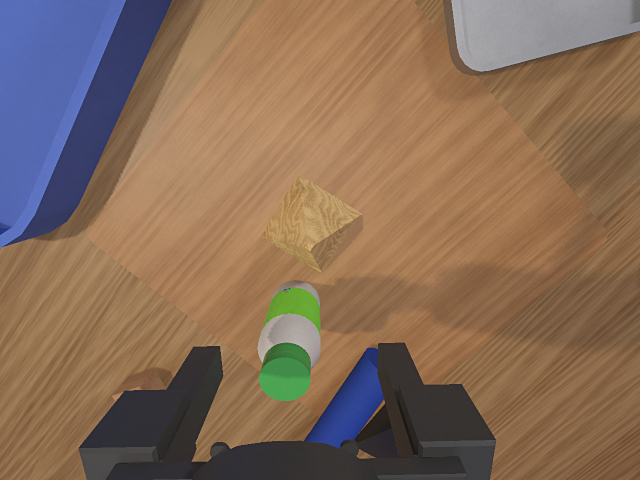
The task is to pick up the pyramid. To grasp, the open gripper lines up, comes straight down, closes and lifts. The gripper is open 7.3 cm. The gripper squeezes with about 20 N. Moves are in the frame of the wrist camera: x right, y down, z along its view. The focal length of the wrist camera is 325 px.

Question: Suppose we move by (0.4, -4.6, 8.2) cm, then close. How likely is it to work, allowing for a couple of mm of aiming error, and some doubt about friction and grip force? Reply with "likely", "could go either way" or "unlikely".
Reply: unlikely

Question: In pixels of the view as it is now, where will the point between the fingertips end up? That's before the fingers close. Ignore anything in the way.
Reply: (313, 253)

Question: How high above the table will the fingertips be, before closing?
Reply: 1.9 cm

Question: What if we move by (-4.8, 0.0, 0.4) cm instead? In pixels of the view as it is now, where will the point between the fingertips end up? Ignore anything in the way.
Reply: (200, 355)

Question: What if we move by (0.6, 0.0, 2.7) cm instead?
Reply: (313, 340)

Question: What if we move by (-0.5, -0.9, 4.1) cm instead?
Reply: (295, 317)

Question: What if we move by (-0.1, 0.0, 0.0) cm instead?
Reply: (296, 358)

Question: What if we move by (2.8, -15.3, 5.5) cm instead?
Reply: (348, 88)

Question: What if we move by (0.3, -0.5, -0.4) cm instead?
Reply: (306, 350)

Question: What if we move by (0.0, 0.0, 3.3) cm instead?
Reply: (303, 336)

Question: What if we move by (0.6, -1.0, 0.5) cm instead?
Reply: (312, 333)
